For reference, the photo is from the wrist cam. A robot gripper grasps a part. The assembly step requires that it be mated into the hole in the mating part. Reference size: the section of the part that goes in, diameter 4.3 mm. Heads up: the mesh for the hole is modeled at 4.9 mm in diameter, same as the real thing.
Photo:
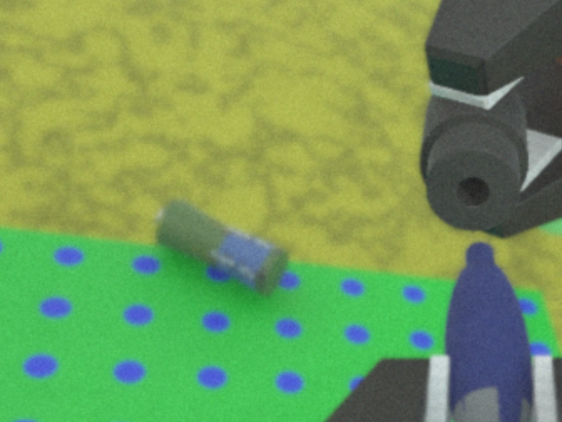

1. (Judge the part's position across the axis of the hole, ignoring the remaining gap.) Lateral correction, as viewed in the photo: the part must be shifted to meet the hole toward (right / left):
Left

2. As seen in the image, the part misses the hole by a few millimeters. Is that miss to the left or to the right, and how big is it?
To the right, 1.2 mm

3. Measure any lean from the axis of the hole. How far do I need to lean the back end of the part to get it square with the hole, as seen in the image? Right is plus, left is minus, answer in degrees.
-2.9°

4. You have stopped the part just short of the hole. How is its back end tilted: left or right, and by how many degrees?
Right, 2.9°

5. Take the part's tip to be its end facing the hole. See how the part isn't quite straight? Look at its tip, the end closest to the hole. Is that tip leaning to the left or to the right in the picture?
Left

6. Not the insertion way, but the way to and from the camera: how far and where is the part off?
6.9 mm too far from the camera
